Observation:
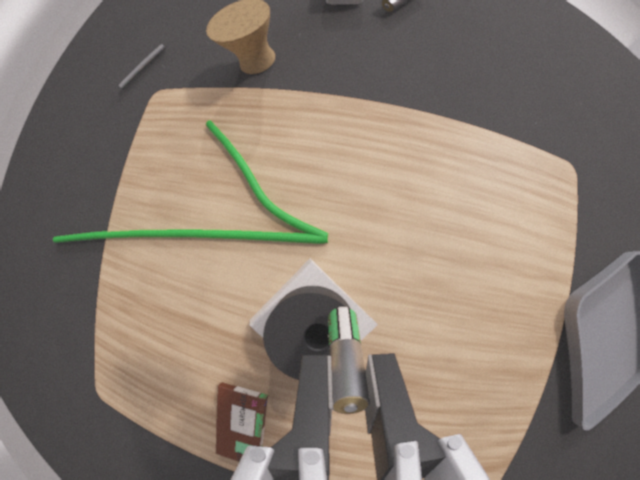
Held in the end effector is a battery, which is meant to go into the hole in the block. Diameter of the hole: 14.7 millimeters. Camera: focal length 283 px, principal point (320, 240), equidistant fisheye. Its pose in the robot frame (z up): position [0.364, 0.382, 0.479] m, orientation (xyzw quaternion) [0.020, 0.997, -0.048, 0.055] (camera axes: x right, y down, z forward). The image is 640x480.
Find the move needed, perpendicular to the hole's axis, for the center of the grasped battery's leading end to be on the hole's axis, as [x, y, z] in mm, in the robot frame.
[12.8, 13.3, -0.1]
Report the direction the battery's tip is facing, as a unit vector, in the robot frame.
[0.08, -0.53, -0.84]
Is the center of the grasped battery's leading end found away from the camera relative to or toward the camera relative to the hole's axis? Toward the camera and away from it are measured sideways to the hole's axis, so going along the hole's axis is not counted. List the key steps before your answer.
Tip at (342, 317), hole at (318, 337)
Gap along the axis ≈ 10.0 mm
Pushed straight in, it lands at (341, 312)
Its miss has a component of 23.4 px toward the camera
Scale that way ≈ 1.78 px/mm
Offset = 23.4 / 1.78 = 13.1 mm
=> Toward
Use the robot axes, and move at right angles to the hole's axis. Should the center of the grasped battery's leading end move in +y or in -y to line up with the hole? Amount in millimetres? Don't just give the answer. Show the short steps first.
Move right ≈ -13.0 mm, along [-1.00, -0.02, -0.09]
Move away from the camera ≈ 13.1 mm, along [-0.01, 1.00, -0.09]
y: -13.0 × -0.02 + 13.1 × 1.0 = 13.4 mm
=> +y, 13.4 mm
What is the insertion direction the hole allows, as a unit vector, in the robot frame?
[0.09, -0.09, -0.99]
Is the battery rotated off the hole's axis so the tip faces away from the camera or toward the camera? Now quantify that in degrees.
Toward, 27°
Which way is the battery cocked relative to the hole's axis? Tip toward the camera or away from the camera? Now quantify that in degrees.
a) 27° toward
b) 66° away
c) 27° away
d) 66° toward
a
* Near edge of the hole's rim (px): (317, 324)
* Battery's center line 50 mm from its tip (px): (350, 406)
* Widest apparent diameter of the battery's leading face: 29 px
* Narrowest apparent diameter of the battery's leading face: 21 px
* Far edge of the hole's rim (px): (318, 349)
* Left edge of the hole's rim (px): (304, 337)
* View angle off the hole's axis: 20°
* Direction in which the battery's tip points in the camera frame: [0.00, -0.45, 0.90]
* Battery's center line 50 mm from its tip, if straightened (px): (351, 358)
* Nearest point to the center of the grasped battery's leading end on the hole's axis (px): (317, 343)
